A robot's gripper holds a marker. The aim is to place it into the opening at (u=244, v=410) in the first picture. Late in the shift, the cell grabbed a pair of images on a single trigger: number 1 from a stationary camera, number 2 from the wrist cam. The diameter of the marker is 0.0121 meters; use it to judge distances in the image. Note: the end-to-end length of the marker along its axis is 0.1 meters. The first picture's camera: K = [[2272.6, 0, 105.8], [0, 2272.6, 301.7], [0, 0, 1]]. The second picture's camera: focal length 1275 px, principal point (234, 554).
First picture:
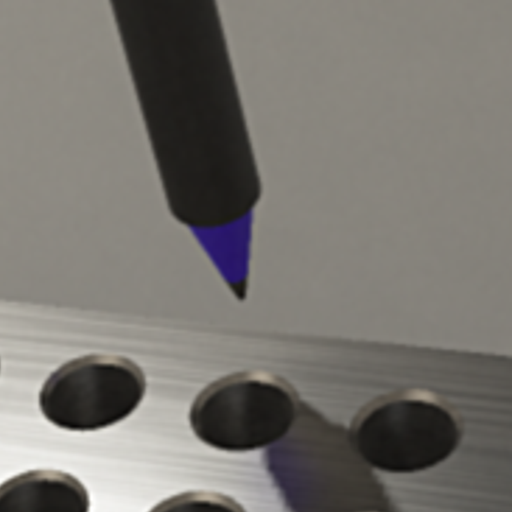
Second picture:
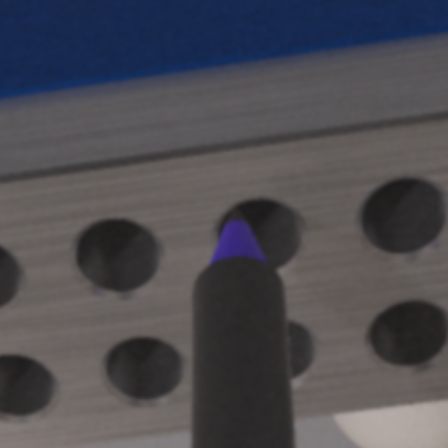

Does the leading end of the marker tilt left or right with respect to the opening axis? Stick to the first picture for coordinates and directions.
right
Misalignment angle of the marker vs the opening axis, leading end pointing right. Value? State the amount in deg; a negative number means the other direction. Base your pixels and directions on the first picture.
2
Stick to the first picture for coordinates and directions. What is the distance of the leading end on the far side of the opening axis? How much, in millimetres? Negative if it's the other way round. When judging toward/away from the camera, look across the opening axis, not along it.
11
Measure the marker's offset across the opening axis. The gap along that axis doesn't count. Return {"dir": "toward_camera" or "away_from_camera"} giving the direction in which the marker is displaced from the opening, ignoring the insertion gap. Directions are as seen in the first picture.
{"dir": "away_from_camera"}
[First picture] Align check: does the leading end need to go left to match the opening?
yes
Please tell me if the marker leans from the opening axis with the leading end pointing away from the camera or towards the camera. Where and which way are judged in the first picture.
away
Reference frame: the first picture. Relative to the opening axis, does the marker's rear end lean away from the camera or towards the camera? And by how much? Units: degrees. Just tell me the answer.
2 degrees towards
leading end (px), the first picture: (241, 297)
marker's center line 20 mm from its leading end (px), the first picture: (212, 185)
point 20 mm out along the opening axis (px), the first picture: (220, 299)
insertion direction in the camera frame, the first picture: [0.19, 0.73, 0.66]
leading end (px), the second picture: (236, 212)
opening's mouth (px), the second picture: (260, 240)
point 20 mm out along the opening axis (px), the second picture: (266, 319)
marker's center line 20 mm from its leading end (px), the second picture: (238, 301)
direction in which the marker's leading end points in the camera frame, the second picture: [-0.02, -0.75, 0.66]
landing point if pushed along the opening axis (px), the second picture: (234, 176)
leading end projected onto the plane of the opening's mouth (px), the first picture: (252, 349)
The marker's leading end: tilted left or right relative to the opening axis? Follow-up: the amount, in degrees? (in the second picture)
1 degree right
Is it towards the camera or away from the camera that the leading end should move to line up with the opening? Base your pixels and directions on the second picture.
away
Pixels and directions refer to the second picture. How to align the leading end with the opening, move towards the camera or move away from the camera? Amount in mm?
11 mm away
